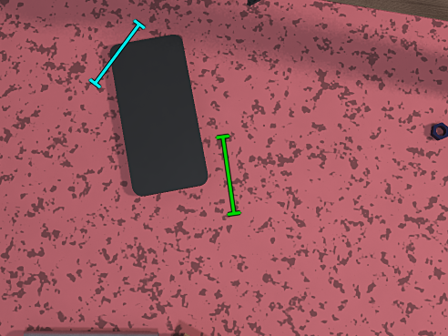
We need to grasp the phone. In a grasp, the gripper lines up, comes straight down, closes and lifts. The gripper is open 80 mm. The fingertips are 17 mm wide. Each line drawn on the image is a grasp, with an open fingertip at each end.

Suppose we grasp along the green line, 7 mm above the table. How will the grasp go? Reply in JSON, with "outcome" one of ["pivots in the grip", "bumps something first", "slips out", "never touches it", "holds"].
{"outcome": "never touches it"}
